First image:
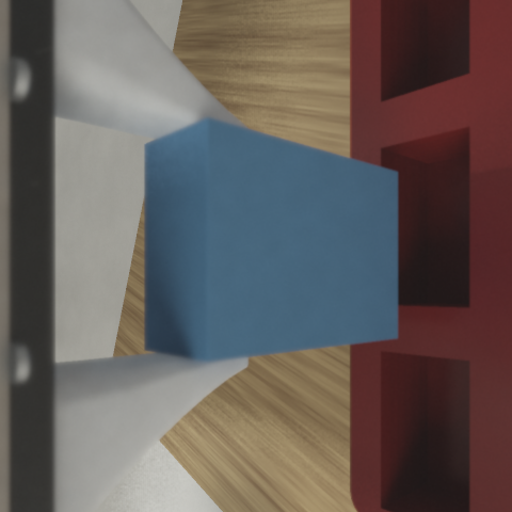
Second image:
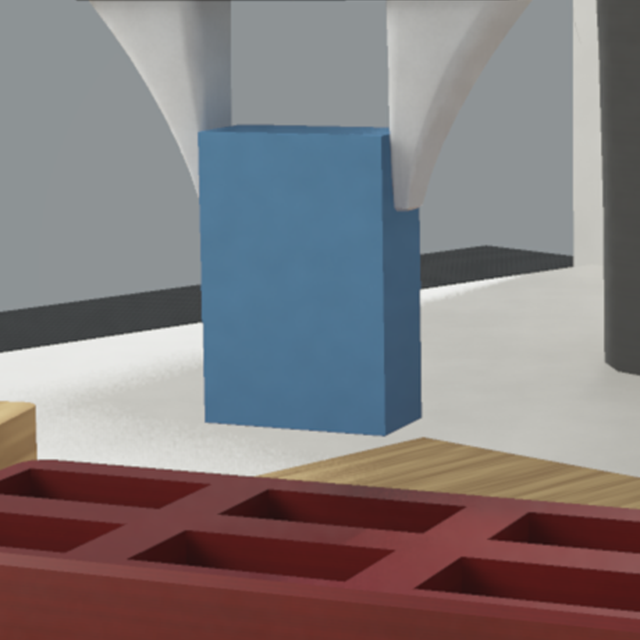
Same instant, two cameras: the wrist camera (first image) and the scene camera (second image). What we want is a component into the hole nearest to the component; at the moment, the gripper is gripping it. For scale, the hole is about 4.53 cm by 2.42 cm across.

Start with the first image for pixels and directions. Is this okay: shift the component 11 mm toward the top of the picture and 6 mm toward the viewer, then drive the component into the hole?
Yes. It's already straight, so go ahead.
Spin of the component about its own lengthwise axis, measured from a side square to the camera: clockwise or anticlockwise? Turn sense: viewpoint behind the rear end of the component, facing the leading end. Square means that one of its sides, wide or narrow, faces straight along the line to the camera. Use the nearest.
Anticlockwise
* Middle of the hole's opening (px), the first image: (422, 222)
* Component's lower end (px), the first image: (362, 257)
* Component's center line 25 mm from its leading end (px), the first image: (299, 252)
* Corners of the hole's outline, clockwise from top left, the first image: (380, 148), (469, 126), (469, 307), (380, 305)
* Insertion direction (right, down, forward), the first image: [0.78, 0.00, 0.63]
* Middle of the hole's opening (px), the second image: (342, 510)
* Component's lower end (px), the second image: (313, 420)
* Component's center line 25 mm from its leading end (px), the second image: (311, 301)
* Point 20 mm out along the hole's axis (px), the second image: (340, 414)
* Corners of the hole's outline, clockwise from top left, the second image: (216, 514), (268, 488), (467, 506), (423, 533)
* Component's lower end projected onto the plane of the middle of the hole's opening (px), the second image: (314, 498)
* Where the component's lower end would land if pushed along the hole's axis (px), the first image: (395, 259)
